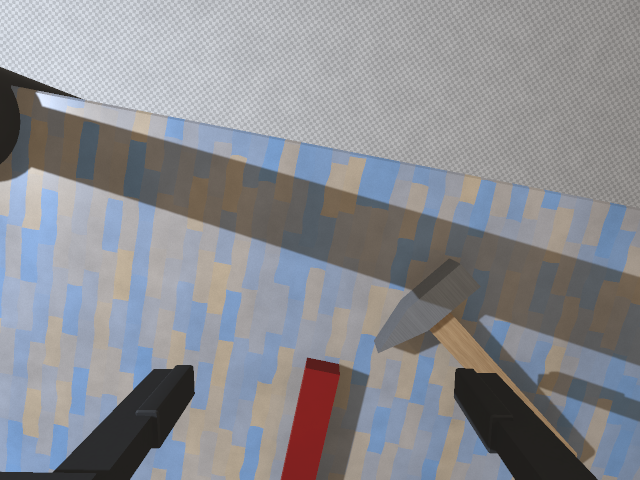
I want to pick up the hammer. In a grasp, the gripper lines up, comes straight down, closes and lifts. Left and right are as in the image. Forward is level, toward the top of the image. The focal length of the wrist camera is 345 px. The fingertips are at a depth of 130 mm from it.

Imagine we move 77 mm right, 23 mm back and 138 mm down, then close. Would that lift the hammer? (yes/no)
yes

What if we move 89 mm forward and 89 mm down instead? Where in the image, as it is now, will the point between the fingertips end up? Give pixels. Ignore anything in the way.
(324, 162)

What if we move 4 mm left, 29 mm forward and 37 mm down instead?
(316, 282)

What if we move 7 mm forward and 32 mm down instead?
(323, 329)

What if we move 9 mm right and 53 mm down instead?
(340, 327)

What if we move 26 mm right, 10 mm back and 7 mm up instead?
(395, 418)

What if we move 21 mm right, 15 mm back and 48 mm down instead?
(364, 359)
